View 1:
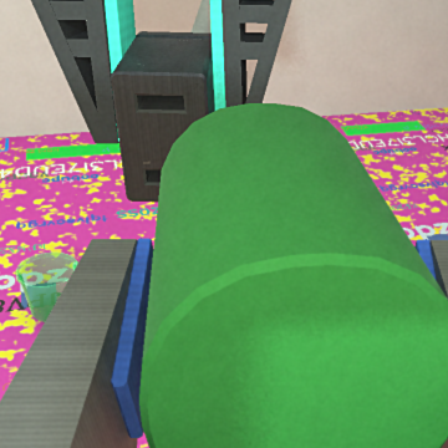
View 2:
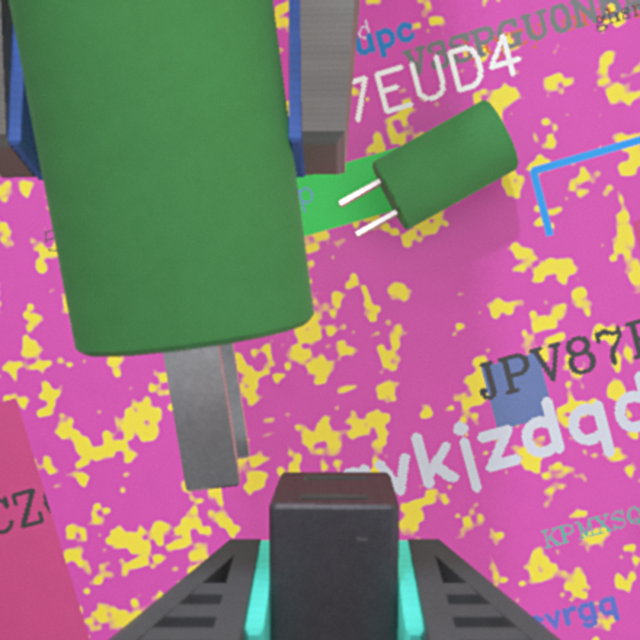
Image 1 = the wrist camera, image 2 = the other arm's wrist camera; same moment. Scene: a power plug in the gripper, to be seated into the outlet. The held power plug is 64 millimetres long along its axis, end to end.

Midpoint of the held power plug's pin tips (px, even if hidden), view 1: (252, 159)
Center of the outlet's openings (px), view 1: (164, 141)
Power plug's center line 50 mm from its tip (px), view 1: (290, 320)
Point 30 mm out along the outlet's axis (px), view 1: (127, 238)
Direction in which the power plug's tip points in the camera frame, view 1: [-0.18, -0.45, 0.88]
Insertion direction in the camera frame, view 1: [-0.05, -0.54, 0.84]
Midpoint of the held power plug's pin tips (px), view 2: (220, 473)
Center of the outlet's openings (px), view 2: (334, 486)
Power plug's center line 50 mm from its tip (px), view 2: (151, 43)
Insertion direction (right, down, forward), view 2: [0.00, 0.99, 0.13]
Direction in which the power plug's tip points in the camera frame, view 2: [0.13, 0.96, 0.23]
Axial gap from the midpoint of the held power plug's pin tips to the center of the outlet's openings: 1 mm
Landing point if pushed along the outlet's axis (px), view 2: (220, 483)
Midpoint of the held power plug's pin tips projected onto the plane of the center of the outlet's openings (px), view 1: (253, 155)
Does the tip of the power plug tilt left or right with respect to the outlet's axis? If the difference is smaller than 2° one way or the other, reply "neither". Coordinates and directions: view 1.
Left
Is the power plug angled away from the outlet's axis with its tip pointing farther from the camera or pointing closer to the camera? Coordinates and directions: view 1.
Farther
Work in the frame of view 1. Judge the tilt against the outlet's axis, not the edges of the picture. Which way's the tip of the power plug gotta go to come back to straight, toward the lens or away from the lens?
Toward
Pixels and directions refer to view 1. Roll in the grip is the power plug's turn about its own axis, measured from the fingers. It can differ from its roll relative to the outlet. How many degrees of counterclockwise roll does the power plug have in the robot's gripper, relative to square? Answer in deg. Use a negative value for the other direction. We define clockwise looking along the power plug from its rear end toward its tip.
0
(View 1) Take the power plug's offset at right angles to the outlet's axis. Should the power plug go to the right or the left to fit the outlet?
It should go to the left.
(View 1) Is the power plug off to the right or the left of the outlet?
It's off to the right.
